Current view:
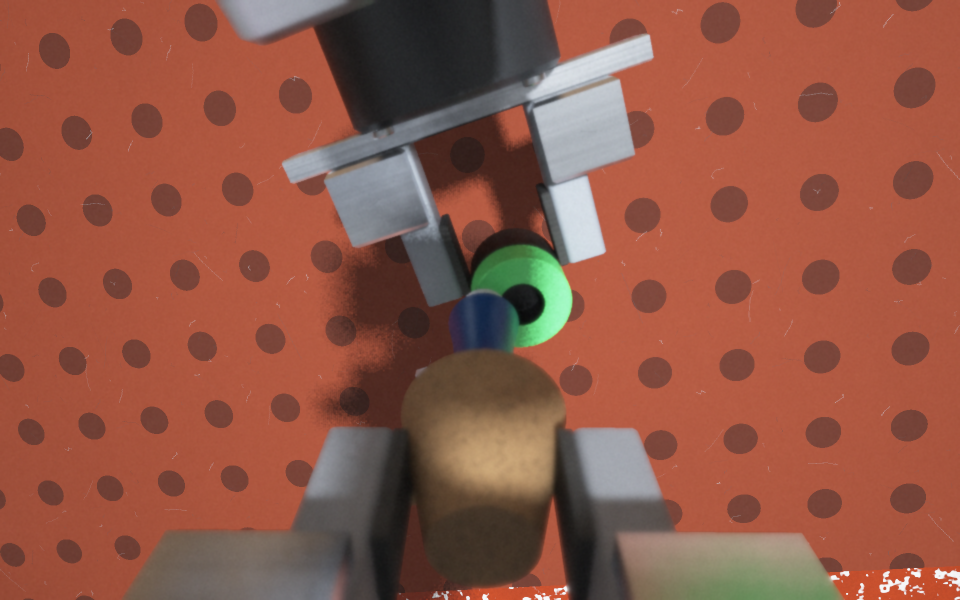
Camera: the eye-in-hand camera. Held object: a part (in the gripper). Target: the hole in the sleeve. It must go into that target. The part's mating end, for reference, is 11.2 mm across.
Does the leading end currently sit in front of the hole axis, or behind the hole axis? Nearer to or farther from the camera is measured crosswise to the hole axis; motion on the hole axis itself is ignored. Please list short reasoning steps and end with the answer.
Leading end at [483, 308], hole at [522, 305]
Gap along the axis ≈ 2.8 mm
Pushed straight in, it lands at [483, 303]
Its miss has a component of 7.5 px toward the viewer
Scale that way ≈ 3.54 px/mm
Offset = 7.5 / 3.54 = 2.1 mm
Answer: In front

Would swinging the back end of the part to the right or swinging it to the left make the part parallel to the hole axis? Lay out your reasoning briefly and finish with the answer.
Leading end at [483, 308]
50 mm back along its center line: [483, 446]
If it were straight, that would be at [495, 445]
The difference has a component of 11.5 px to the left
At about 6.08 px/mm, that's 11.5 / 6.08 = 1.9 mm
Its back end leans asin(1.9 / 50) = 2° that way, so its leading end points to the right
Answer: Right
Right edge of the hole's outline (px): [545, 301]
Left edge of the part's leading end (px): [462, 311]
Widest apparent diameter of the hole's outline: 47 px
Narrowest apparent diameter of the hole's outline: 42 px
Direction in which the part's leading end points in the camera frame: [0.01, -0.44, 0.90]
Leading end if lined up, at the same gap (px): [523, 310]
